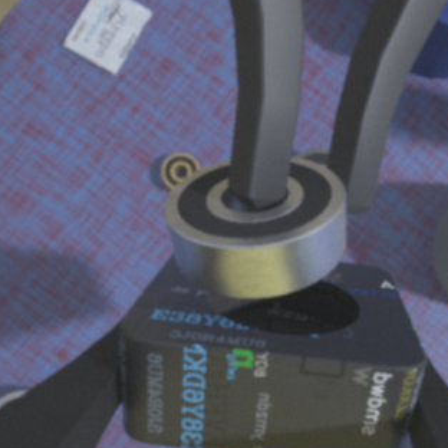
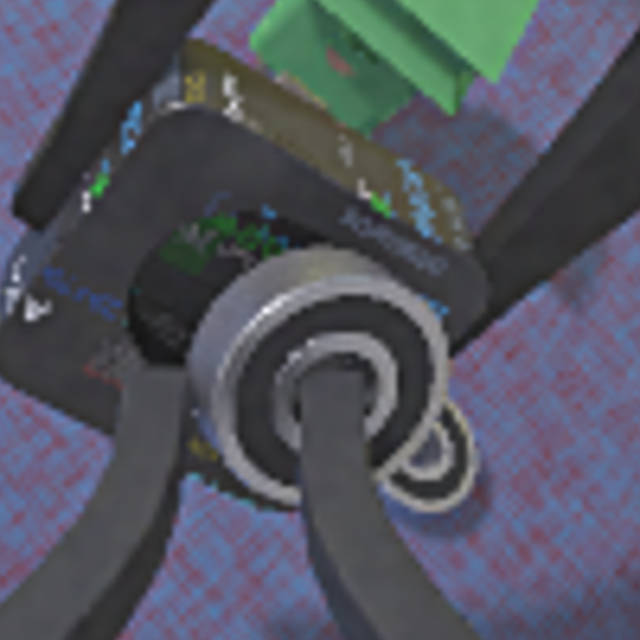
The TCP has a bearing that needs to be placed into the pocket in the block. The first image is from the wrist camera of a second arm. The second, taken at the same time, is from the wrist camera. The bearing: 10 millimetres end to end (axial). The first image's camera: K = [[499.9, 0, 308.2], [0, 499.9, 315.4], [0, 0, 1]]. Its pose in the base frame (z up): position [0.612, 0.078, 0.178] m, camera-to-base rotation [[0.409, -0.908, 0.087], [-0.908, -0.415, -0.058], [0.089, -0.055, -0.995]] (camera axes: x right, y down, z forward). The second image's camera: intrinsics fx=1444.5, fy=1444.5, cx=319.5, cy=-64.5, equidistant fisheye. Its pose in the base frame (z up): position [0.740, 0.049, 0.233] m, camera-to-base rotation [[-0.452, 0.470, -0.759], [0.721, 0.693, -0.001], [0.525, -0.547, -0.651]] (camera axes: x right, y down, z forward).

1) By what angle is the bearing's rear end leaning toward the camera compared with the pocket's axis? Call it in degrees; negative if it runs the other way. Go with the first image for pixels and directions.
18
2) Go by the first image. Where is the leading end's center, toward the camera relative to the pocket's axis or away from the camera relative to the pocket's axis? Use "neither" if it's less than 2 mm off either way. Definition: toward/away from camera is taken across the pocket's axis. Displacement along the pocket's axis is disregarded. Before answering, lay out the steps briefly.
The first image: leading end at x=261, y=243, pocket at x=284, y=298
The second image: leading end at x=304, y=361, pocket at x=243, y=313
Let g be the gap along the axis, d the offset away from the first image's camera, and s the offset to the right in the first image
s ≈ -5.8 mm
In the first image it looks 10.0 mm out along the axis: 0.92 g + 0.4 d + 0.01 s = 10.0
In the second image it looks 7.5 mm across the axis (right is positive): -0.58 d - 0.81 s = 7.5
Solving: g = 13.0 mm, d = -4.8 mm
Answer: toward
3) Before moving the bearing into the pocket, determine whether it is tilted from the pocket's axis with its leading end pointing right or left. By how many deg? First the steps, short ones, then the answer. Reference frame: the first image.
Leading end at x=261, y=243
10 mm back along its center line: x=255, y=196
If it were straight, that would be at x=266, y=190
The difference has a component of 9.9 px left
At about 5.61 px/mm, that's 9.9 / 5.61 = 1.8 mm
Its rear end leans asin(1.8 / 10) = 10° that way, so its leading end points right
Answer: right, 10°
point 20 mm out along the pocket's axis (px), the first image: x=295, y=204
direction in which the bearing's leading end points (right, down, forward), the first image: [0.04, 0.73, 0.68]
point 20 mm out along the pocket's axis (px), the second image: x=249, y=400
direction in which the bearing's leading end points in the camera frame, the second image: [-0.39, -0.15, 0.91]
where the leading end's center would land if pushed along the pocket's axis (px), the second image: x=298, y=307
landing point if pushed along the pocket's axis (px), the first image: x=255, y=305
